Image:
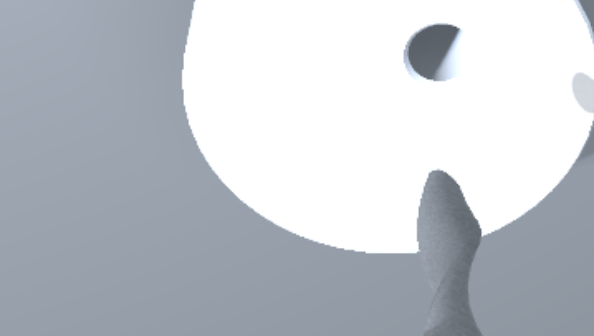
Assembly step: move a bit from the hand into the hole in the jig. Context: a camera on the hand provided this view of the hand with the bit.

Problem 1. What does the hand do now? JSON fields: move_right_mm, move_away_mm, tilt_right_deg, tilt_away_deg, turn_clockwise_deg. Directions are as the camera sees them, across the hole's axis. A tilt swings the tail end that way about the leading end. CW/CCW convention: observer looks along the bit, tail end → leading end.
{"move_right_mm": 0.4, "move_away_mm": -0.6, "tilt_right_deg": 0, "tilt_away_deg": 0, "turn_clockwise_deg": 0}
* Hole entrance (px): (441, 56)
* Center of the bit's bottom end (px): (446, 190)
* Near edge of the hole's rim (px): (439, 27)
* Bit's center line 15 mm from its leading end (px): (450, 251)
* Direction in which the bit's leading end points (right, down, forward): [-0.02, -0.81, 0.59]
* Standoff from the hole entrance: 38.8 mm
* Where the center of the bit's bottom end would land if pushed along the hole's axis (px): (439, 59)
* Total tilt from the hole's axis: 0°
